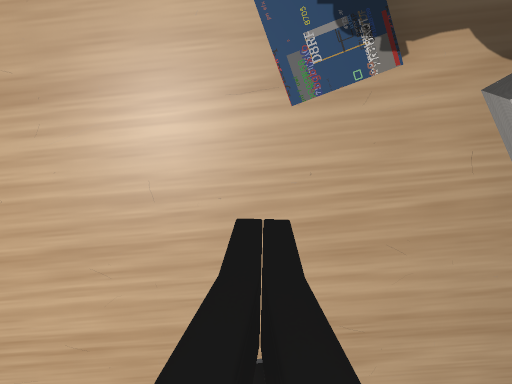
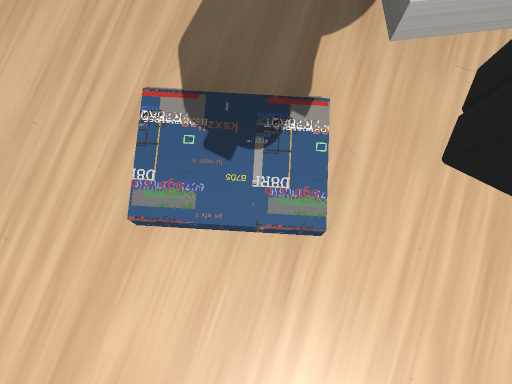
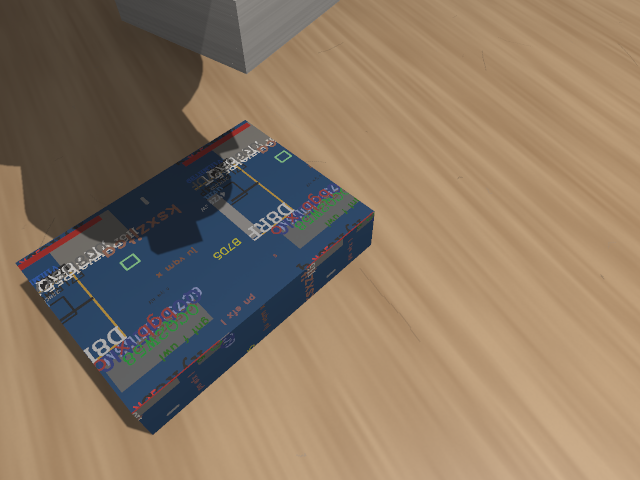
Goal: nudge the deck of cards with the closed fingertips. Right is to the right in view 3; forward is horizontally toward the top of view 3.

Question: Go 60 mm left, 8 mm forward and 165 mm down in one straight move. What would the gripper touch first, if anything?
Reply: Nothing
